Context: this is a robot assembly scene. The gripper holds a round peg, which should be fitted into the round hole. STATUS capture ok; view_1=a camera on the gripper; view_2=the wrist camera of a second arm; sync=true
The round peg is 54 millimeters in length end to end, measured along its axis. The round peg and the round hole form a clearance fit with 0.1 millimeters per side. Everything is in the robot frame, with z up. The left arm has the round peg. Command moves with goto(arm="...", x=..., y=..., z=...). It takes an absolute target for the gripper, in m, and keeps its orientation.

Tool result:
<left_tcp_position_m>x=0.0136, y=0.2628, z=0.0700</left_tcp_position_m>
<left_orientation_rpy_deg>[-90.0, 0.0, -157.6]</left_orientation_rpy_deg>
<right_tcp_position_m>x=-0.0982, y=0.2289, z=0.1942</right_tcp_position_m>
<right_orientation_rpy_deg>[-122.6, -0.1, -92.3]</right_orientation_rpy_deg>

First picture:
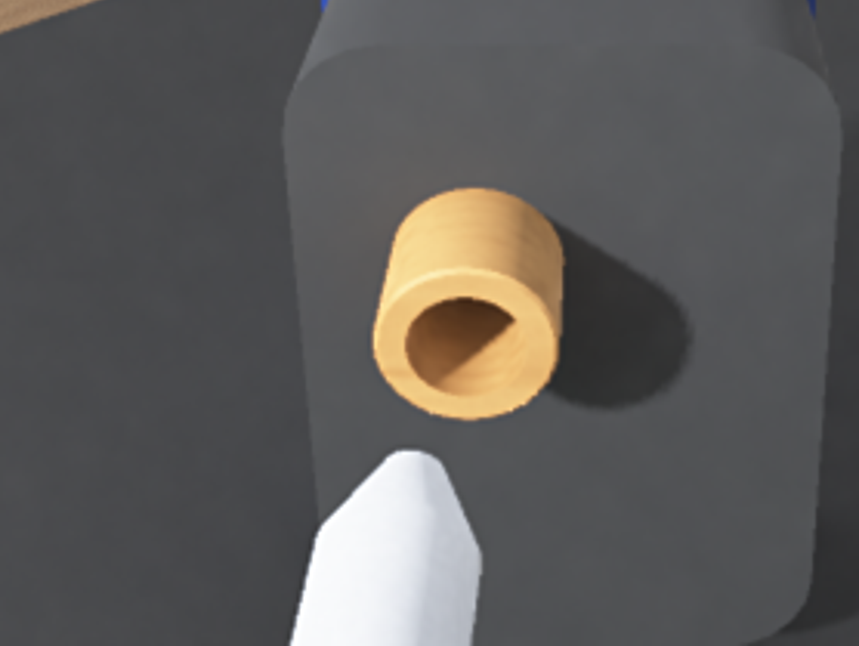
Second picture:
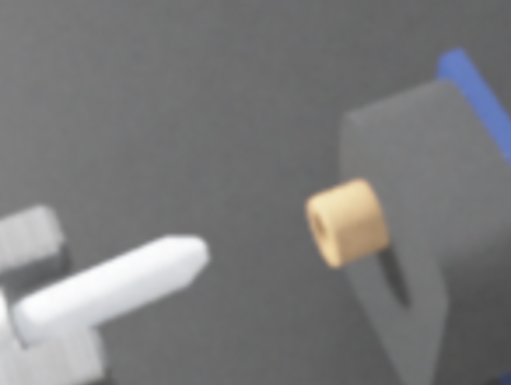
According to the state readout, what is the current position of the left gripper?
x=0.0136, y=0.2628, z=0.0700
